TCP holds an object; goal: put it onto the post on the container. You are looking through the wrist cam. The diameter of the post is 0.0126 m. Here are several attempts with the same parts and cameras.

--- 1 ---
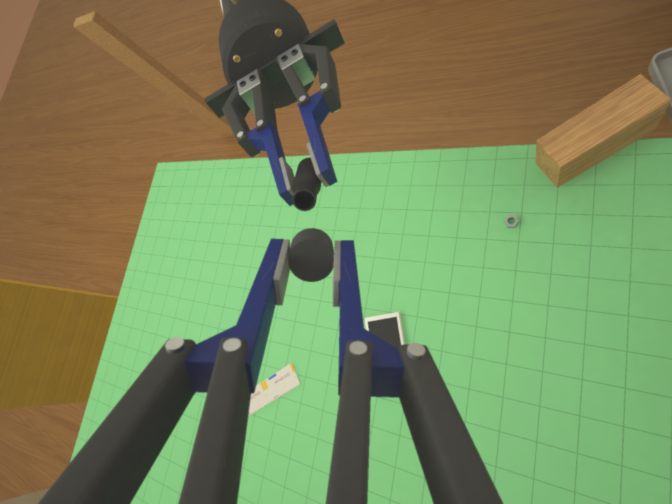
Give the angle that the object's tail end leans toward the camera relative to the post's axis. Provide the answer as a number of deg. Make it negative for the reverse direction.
12
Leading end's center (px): (312, 248)
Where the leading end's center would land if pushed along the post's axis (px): (317, 201)
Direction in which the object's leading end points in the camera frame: [-0.04, -0.36, 0.93]

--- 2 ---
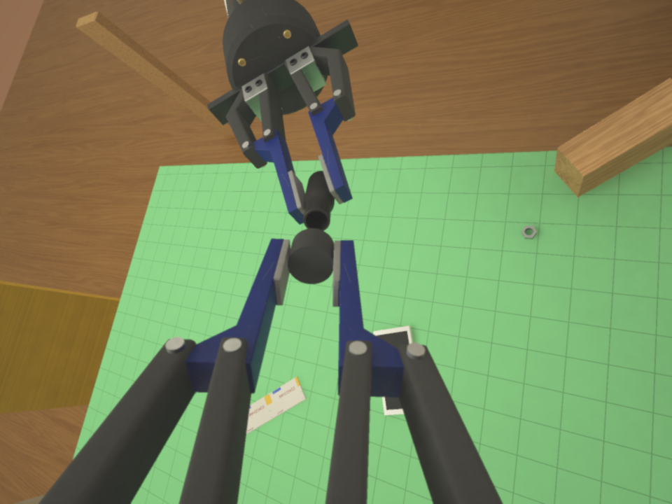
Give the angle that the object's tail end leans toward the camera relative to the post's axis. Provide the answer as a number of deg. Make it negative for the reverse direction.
0
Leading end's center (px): (313, 246)
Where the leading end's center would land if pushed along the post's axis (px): (316, 220)
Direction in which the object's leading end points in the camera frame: [0.02, -0.54, 0.84]

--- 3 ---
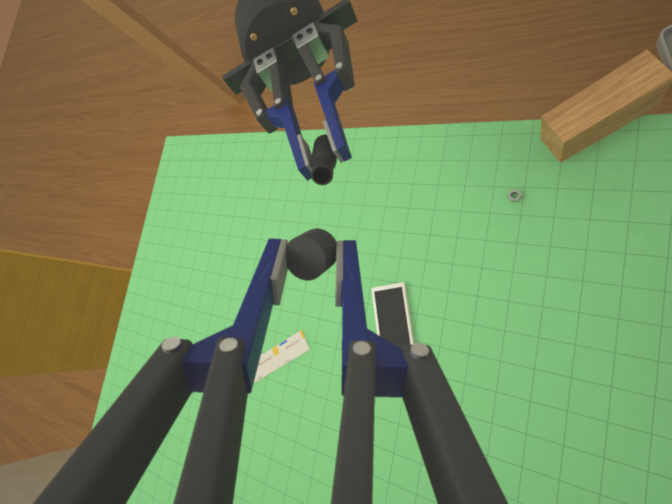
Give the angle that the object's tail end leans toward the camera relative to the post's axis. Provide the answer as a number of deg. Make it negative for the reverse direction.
17
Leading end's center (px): (319, 248)
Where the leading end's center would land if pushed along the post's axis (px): (326, 176)
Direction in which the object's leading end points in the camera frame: [0.37, -0.28, 0.89]

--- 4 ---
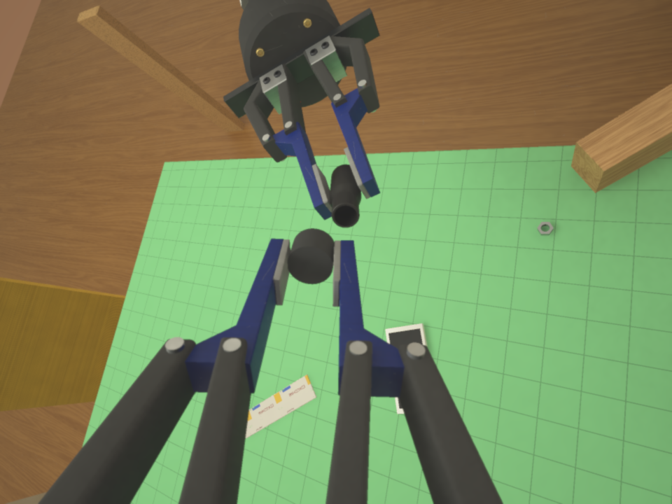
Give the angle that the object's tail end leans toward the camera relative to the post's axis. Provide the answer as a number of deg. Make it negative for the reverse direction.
0
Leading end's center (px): (314, 246)
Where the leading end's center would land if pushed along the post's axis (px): (317, 225)
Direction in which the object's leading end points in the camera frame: [0.07, -0.54, 0.84]
